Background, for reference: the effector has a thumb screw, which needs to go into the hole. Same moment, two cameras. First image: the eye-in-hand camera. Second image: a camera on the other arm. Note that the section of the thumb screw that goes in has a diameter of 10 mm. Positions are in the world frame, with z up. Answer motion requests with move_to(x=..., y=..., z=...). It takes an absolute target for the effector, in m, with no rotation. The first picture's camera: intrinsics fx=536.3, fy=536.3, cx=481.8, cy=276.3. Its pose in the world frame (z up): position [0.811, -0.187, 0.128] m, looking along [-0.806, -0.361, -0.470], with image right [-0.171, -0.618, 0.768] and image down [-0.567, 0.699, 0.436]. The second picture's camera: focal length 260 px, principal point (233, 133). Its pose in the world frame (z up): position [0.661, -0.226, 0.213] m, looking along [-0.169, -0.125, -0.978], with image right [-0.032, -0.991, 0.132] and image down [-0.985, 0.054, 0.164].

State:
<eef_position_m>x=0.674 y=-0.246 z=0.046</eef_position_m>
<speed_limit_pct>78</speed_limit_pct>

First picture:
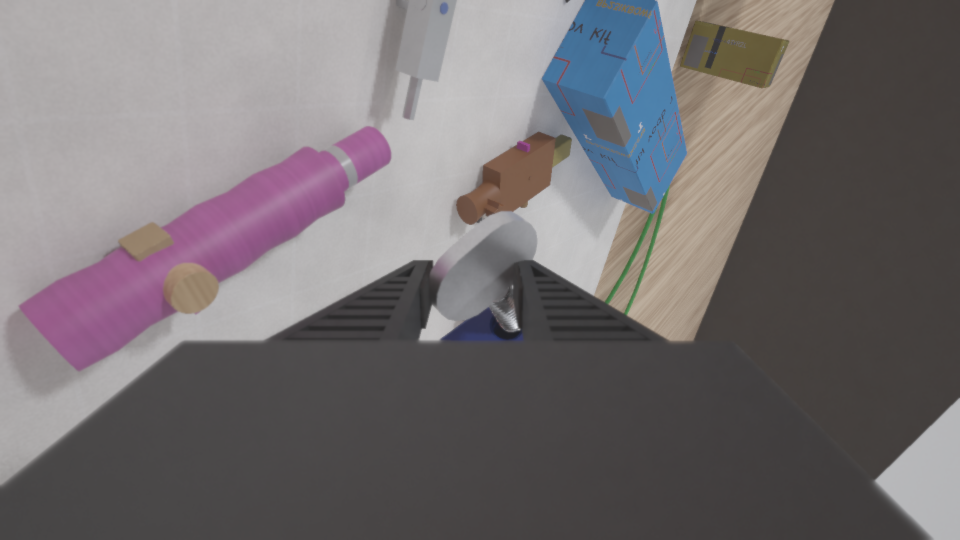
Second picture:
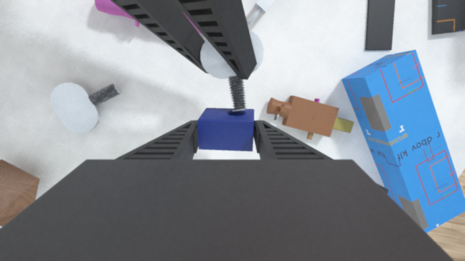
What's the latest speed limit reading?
78%

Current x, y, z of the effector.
x=0.674 y=-0.246 z=0.046

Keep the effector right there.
move_to(x=0.674, y=-0.246, z=0.046)
